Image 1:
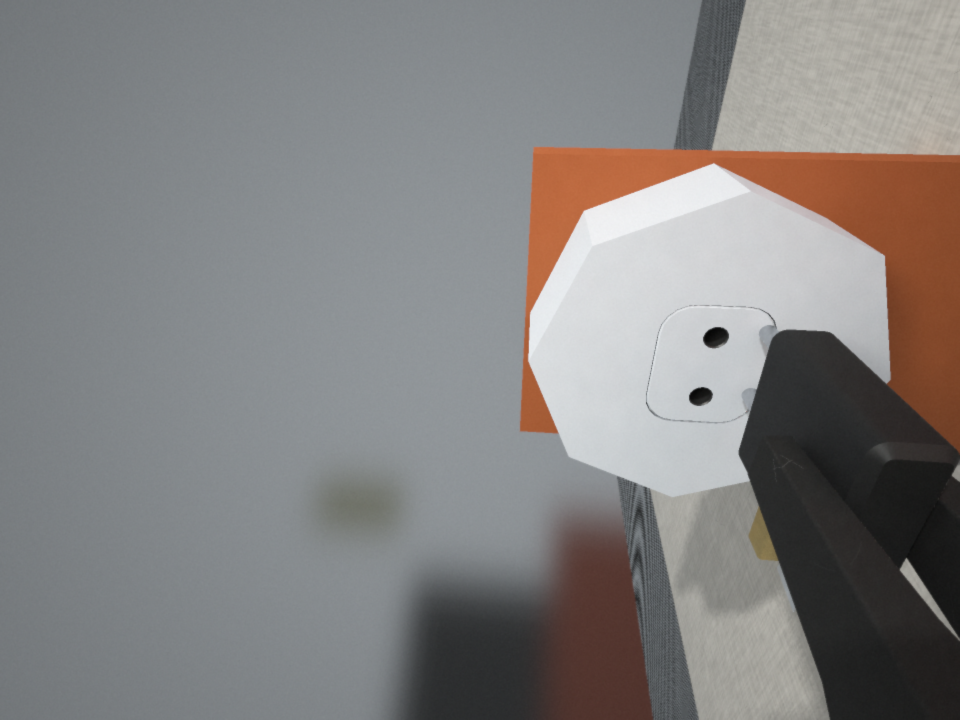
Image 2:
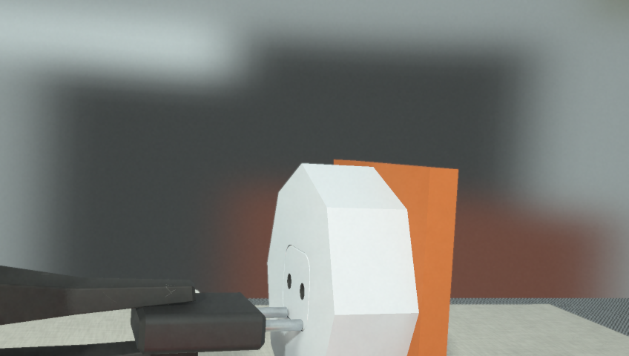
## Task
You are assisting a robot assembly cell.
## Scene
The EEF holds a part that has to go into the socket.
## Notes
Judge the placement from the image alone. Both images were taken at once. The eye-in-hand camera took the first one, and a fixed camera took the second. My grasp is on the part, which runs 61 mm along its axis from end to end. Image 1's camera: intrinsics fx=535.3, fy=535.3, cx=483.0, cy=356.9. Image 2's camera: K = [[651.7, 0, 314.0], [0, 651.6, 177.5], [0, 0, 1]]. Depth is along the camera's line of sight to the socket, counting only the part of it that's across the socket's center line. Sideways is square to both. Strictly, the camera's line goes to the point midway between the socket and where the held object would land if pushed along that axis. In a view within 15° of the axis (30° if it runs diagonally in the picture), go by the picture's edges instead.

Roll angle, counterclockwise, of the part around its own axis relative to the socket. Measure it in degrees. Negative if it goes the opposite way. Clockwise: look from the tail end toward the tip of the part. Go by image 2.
0
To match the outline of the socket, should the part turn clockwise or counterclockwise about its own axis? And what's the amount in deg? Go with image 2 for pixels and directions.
0 deg
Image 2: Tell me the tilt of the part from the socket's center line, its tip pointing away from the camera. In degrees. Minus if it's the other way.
3
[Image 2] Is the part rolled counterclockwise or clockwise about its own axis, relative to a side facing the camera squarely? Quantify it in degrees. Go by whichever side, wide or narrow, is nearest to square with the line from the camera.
clockwise, 15 deg
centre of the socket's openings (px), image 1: x=708, y=368
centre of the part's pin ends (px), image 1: x=757, y=363
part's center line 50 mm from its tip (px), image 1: x=850, y=494
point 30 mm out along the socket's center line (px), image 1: x=743, y=439
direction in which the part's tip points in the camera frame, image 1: [0.10, -0.47, 0.87]
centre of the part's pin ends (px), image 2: x=293, y=318
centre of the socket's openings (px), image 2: x=295, y=286
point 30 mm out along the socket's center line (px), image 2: x=220, y=286
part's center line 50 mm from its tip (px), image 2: x=165, y=321
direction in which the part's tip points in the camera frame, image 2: [0.94, 0.05, 0.34]
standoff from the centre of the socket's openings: 0.7 mm
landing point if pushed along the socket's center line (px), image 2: x=295, y=318
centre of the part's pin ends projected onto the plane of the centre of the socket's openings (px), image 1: x=756, y=362
